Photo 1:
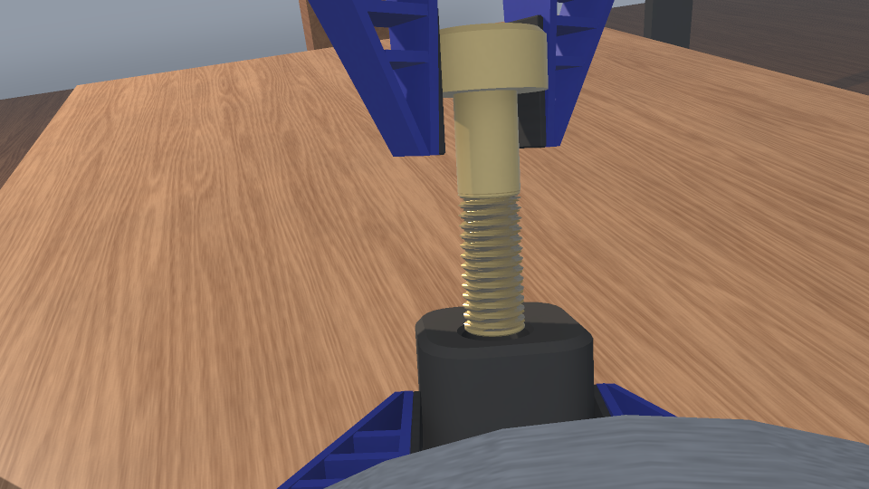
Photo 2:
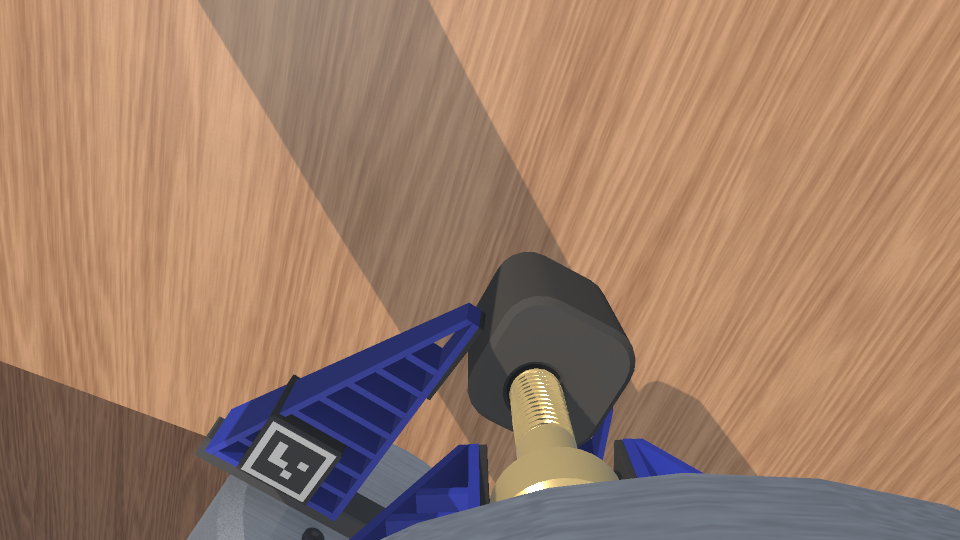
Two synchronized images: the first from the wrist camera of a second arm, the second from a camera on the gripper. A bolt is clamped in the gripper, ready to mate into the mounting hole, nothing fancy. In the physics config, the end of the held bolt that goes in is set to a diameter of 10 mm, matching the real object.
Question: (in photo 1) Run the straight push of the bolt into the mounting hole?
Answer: Yes. It's lined up and straight, so push it straight in.
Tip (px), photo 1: (494, 328)
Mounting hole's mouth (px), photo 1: (495, 329)
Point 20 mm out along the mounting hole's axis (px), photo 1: (490, 204)
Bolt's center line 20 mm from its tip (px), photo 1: (489, 203)
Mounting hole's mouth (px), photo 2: (535, 392)
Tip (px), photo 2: (535, 391)
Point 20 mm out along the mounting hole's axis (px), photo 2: (545, 446)
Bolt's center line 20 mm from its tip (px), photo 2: (545, 446)
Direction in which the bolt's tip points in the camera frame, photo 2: [-0.01, -0.28, 0.96]
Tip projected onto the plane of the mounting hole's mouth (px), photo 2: (535, 391)
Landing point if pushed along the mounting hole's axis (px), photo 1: (494, 329)
